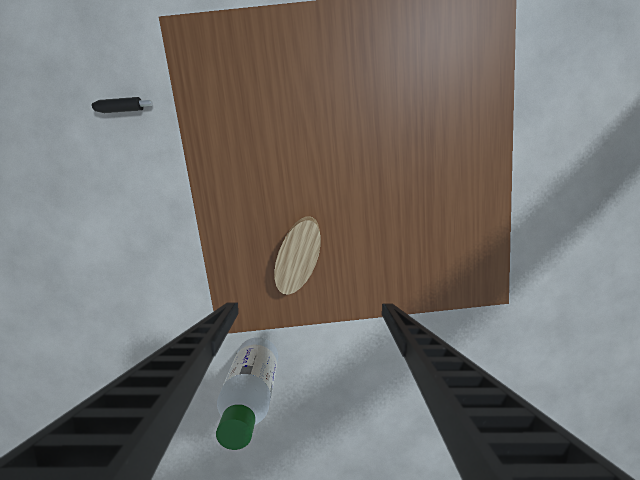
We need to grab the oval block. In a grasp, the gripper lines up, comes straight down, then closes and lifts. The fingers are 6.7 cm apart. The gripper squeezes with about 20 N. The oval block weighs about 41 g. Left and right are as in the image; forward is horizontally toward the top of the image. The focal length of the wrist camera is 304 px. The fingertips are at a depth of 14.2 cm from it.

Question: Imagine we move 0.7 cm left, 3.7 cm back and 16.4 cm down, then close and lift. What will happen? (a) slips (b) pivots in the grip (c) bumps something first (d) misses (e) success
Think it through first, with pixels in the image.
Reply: Open fingertips: [271, 274] and [337, 275]
Their height above the table: 1.4 cm
Way in: clear.
The fingers overlap it by 1.6 cm from their tips.
Width at the pads: 3.1 cm
Once gripped, the pads press on it about 15° from head-on.
Weight: about 41 g
Center of mass: [298, 254], 2.3 cm horizontally from the middle of where it's gripped
The pads can hold that.
Answer: e

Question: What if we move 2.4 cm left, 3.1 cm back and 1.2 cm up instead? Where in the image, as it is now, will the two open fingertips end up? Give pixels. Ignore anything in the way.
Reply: [182, 384] and [332, 384]

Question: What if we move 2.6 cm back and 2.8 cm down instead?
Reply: [252, 330] and [369, 330]

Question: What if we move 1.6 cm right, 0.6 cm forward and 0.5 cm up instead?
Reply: [272, 300] and [421, 301]

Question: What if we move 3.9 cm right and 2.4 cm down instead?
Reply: [321, 288] and [442, 289]
